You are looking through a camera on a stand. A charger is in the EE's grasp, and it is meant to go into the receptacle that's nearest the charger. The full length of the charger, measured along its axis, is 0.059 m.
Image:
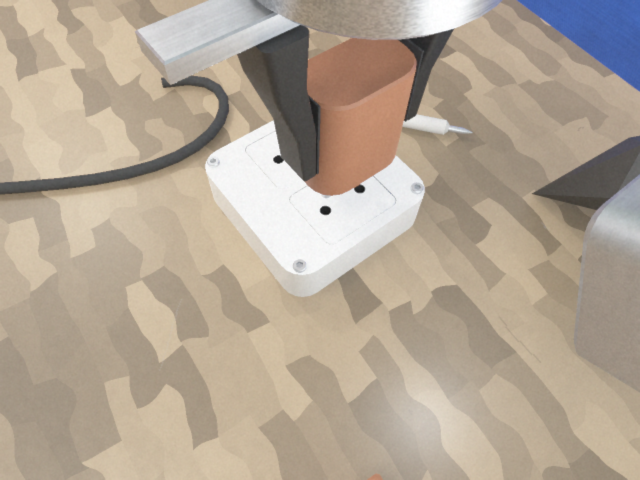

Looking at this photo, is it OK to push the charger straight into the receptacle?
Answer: Yes. It's lined up and straight, so slide it straight in.
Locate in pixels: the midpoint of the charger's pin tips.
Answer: (344, 183)
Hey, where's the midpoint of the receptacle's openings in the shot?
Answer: (342, 199)
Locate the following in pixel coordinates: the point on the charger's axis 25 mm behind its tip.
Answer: (348, 142)
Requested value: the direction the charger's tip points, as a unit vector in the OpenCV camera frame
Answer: [-0.02, 0.51, 0.86]
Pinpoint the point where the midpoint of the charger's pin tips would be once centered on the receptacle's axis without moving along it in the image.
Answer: (344, 183)
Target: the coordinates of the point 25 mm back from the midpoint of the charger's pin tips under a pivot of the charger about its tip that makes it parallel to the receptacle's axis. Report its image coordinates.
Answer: (348, 142)
